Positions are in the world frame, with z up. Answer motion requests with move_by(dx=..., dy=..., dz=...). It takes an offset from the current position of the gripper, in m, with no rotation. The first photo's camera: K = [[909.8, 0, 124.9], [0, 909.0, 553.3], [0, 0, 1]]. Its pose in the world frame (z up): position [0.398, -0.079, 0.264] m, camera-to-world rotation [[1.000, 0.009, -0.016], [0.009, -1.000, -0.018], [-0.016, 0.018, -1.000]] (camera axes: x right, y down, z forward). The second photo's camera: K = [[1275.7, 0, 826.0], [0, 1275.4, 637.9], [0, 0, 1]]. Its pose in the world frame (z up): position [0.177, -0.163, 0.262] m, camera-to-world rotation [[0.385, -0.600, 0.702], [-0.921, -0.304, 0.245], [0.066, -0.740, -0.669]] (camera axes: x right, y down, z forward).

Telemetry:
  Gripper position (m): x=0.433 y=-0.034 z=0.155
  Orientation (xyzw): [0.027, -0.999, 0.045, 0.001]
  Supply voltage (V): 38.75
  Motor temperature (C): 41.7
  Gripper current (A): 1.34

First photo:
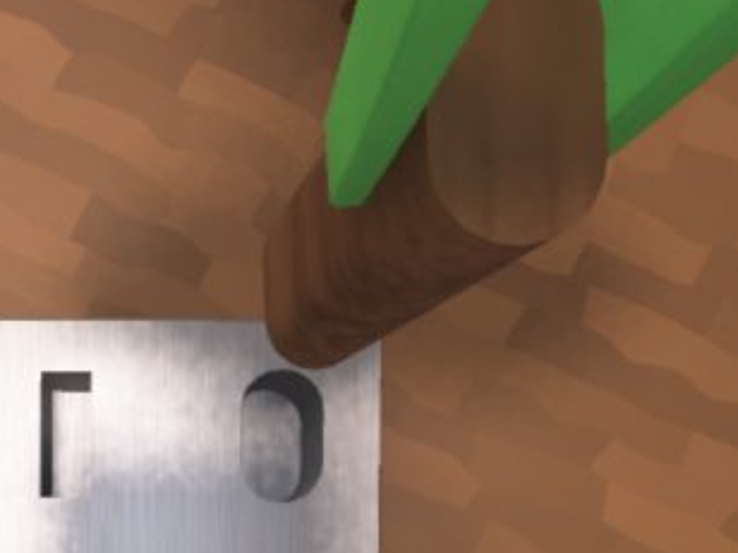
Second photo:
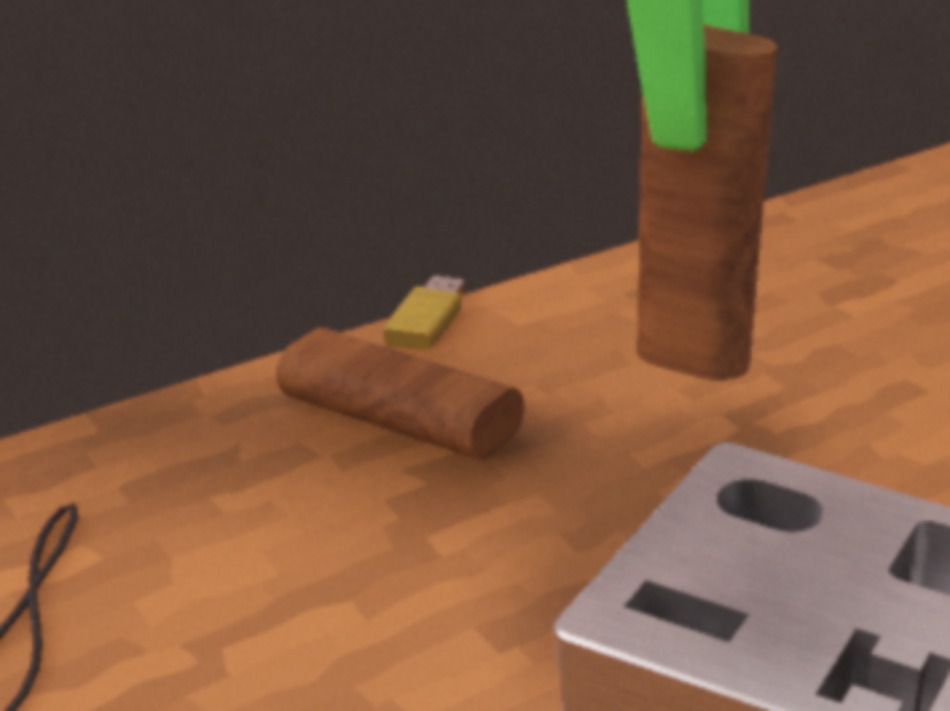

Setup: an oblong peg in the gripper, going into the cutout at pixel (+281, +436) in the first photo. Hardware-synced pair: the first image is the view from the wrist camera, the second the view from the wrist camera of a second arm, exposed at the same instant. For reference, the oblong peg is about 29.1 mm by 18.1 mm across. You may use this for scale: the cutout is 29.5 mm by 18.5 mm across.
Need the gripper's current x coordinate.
0.433 m

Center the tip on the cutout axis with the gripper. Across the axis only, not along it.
move_by(dx=0.000, dy=-0.022, dz=0.000)
